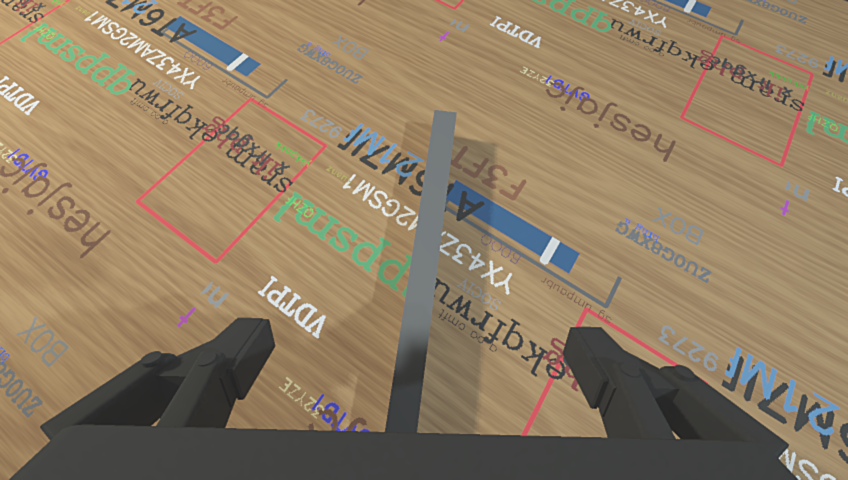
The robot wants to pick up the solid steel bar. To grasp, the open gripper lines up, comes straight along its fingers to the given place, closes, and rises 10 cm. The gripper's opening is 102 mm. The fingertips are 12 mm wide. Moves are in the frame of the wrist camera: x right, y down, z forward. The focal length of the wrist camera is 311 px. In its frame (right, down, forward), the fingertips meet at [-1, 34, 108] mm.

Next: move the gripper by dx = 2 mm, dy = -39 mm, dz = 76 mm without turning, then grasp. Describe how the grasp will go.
The fingers miss it, and close on air.

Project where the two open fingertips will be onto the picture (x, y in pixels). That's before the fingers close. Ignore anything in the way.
[338, 228] and [510, 233]
